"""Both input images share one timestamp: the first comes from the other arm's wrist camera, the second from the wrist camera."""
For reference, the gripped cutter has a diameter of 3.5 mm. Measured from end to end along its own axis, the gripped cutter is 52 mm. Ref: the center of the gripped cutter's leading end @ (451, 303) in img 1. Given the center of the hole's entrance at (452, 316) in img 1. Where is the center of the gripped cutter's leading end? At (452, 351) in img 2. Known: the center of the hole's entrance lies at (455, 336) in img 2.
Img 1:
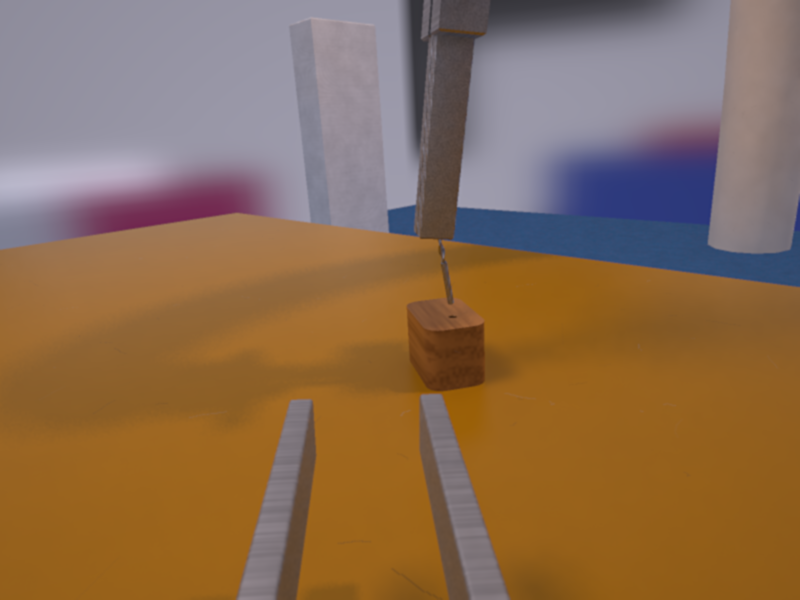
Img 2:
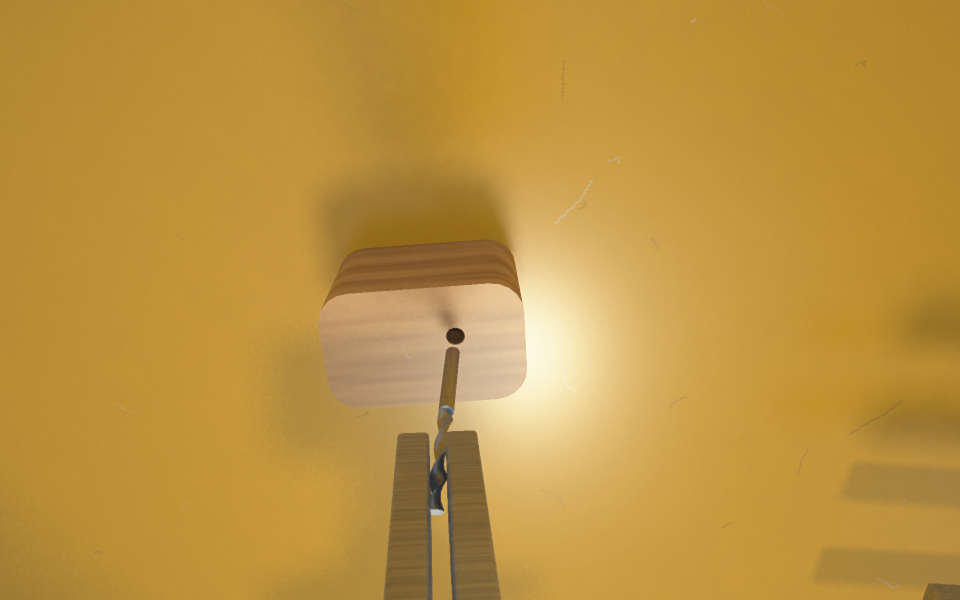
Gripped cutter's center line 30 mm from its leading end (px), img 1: (441, 250)
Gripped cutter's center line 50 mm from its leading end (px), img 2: (435, 503)
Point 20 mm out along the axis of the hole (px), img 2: (454, 374)
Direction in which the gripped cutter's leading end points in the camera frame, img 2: [0.03, -0.51, 0.86]
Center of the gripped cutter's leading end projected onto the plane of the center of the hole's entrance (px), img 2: (453, 338)
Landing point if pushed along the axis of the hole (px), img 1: (451, 316)
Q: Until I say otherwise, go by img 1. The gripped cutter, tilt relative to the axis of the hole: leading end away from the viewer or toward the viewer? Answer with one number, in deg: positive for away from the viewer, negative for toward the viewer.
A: -1
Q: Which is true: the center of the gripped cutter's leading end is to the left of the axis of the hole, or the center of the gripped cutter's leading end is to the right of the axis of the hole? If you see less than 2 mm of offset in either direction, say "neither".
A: neither
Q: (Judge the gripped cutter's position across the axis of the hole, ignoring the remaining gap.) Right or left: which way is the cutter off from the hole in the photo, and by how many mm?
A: Left, 1 mm
